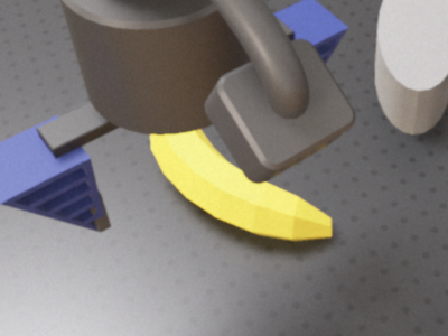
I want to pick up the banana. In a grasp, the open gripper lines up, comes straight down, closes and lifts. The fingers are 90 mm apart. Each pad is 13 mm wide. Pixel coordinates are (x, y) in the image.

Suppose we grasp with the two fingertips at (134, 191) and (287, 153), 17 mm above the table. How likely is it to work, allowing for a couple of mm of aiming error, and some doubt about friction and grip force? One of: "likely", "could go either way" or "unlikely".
unlikely
